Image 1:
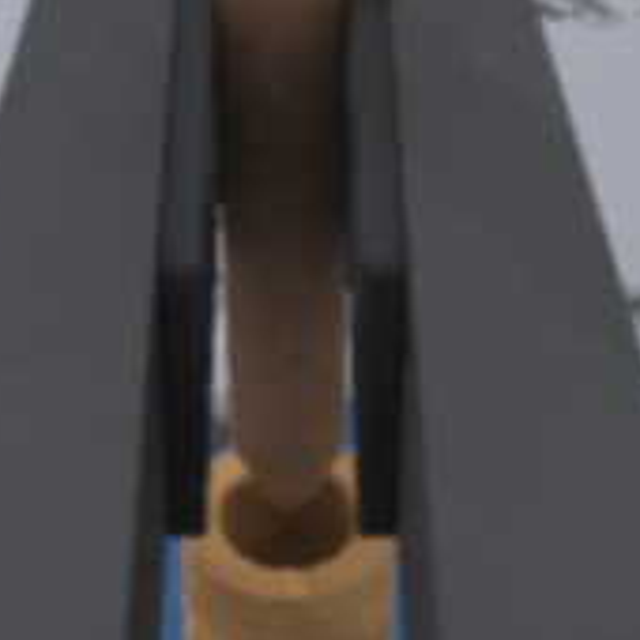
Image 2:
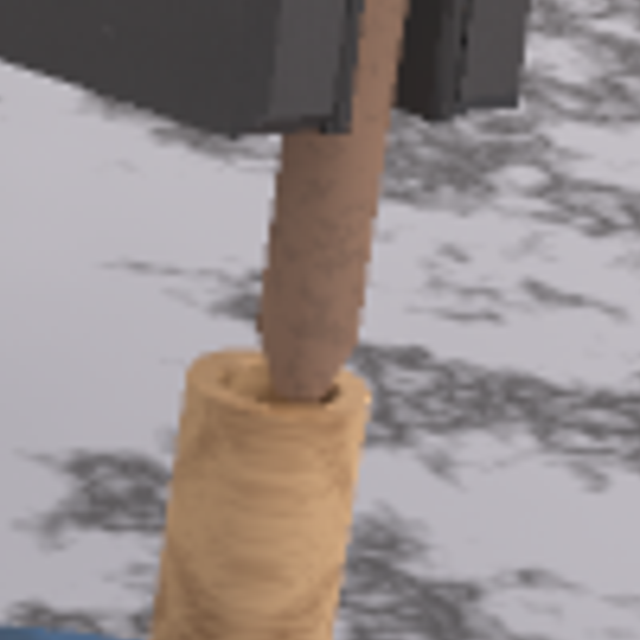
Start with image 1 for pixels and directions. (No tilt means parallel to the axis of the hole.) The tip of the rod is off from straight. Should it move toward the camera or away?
toward

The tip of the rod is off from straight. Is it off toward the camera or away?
away

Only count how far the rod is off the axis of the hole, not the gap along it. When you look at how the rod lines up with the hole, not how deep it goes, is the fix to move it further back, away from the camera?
No

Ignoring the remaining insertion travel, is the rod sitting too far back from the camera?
Yes.
